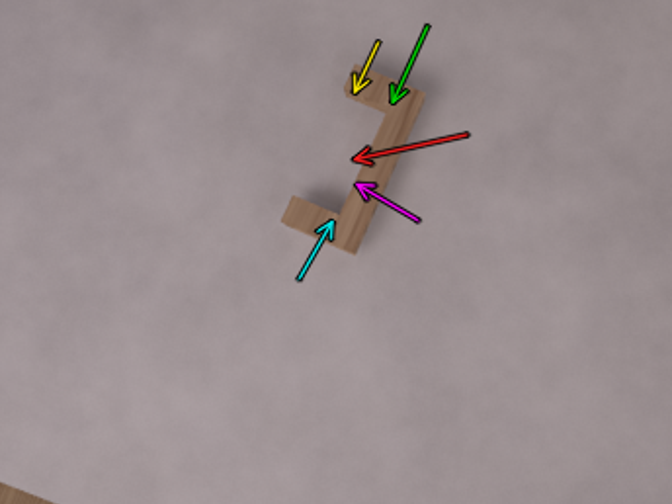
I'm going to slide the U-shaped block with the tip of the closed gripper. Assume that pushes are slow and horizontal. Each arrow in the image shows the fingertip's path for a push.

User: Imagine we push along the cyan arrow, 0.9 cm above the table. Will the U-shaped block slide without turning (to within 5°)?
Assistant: Yes.
